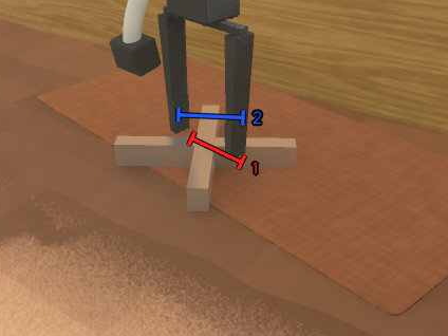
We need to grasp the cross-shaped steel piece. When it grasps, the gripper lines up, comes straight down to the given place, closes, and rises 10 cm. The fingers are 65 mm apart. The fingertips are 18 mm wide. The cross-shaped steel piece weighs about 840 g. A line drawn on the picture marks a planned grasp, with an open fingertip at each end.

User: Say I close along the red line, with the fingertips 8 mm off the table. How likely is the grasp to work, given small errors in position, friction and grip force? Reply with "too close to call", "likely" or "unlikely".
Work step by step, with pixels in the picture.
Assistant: Open fingertips: (191, 138) and (241, 162)
Way in: a finger hits the cross-shaped steel piece at (249, 146).
Answer: unlikely
